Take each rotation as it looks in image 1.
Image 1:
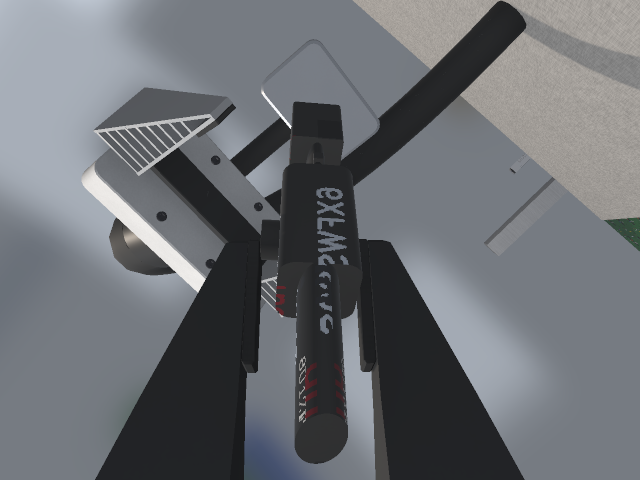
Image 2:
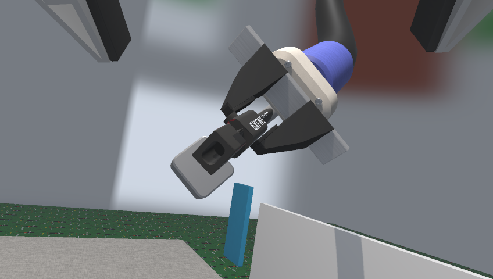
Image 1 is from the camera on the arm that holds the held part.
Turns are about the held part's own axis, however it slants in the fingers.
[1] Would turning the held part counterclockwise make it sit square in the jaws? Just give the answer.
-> yes

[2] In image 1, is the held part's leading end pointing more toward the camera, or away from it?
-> away
